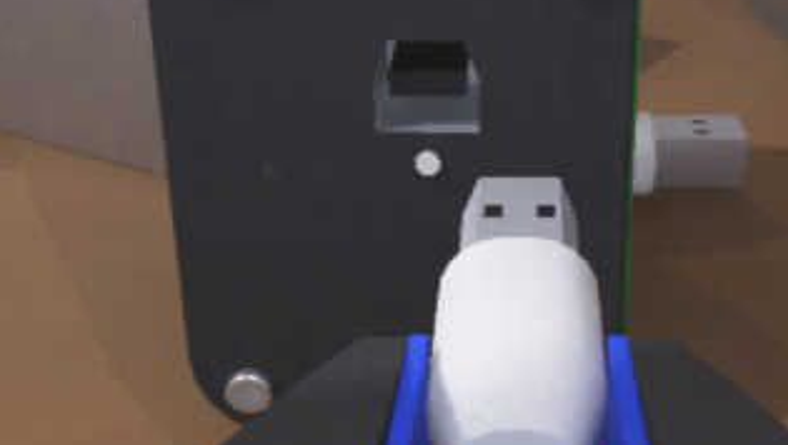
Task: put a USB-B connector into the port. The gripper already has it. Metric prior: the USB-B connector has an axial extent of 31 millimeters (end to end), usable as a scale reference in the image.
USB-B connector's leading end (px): (519, 222)
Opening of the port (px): (426, 87)
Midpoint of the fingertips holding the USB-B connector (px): (518, 397)
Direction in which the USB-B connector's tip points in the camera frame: [-0.01, -0.46, 0.89]
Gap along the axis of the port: 20 mm
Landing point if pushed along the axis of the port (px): (520, 120)
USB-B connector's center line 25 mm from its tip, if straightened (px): (517, 419)

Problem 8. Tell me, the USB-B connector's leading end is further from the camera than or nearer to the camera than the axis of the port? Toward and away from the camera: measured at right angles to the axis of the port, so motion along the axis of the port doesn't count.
Further

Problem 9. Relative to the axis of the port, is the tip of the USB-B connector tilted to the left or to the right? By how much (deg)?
0.0°

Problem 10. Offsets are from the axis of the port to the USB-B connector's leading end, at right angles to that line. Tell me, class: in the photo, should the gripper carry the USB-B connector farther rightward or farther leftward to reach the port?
It should carry it farther leftward.

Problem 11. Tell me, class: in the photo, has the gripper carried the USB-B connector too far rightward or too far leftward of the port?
It has carried it too far rightward.
